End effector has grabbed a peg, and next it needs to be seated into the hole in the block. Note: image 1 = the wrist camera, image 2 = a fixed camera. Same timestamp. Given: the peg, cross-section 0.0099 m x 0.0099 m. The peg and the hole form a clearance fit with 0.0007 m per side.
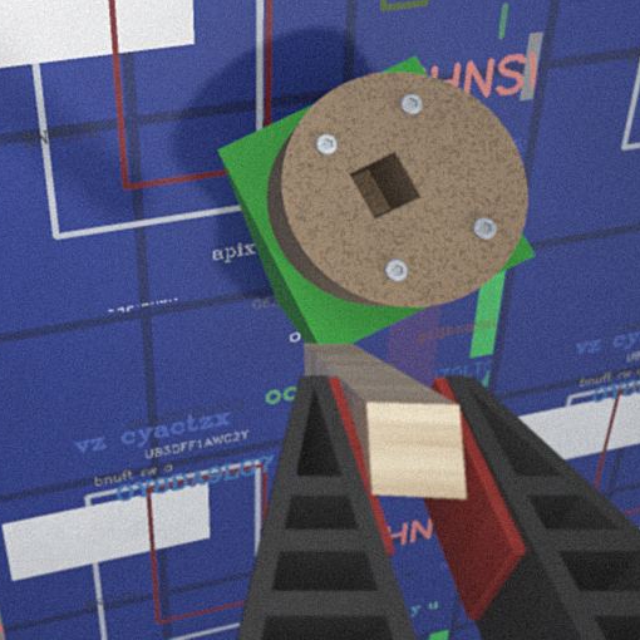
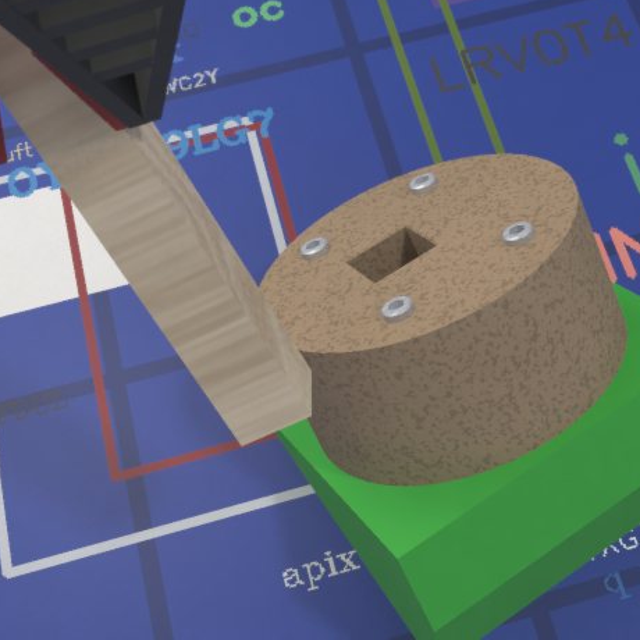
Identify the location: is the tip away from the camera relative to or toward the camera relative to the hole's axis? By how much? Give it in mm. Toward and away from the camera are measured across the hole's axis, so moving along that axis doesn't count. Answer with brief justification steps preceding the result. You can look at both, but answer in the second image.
The second image: tip at (277, 407), hole at (390, 252)
The first image: tip at (329, 368), hole at (385, 184)
Let g be the gap along the axis, d the offset away from the second image's camera, and s the offset to the right in the second image
s ≈ -23.7 mm
In the second image it looks -12.3 mm out along the axis: 0.9 g + 0.44 d + 0.03 s = -12.3
In the first image it looks 27.9 mm across the axis (down is positive): -0.97 d + 0.25 s = 27.9
Solving: g = 4.2 mm, d = -34.9 mm
So: 34.9 mm toward
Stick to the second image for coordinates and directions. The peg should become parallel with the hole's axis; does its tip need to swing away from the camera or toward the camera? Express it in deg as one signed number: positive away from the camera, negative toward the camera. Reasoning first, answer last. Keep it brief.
If it were straight, the peg would be seen about 60° from end-on
It's seen about 59° from end-on
Its tail end leans 60 - 59 = 1° toward the camera, so its tip points away from the camera
So: -1
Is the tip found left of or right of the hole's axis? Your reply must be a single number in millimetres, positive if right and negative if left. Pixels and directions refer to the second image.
-23.7
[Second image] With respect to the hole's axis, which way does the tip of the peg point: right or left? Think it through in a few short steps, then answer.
Tip at (277, 407)
50 mm back along its center line: (65, 89)
If it were straight, that would be at (100, 69)
The difference has a component of 39.4 px left
At about 8.94 px/mm, that's 39.4 / 8.94 = 4.4 mm
Its tail end leans asin(4.4 / 50) = 5° that way, so its tip points right
So: right
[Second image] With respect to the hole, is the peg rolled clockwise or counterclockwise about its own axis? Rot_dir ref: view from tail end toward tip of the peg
clockwise
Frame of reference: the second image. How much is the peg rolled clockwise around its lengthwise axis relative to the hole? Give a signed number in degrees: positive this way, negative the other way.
25
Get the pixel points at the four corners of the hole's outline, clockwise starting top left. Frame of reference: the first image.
(349, 173), (395, 151), (421, 196), (375, 218)
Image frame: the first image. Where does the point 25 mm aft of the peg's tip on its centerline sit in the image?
(348, 386)
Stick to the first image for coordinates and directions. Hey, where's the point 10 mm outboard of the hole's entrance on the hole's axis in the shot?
(399, 177)
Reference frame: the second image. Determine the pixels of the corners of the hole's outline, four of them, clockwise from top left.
(345, 260), (404, 224), (436, 244), (375, 282)
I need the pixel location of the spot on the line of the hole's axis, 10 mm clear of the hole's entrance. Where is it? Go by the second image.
(366, 198)
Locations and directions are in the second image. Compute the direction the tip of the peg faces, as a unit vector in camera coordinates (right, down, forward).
[0.43, 0.78, 0.45]
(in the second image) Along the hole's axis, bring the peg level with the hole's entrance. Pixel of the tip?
(290, 433)
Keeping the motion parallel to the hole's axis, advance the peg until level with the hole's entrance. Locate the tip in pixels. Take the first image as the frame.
(324, 366)
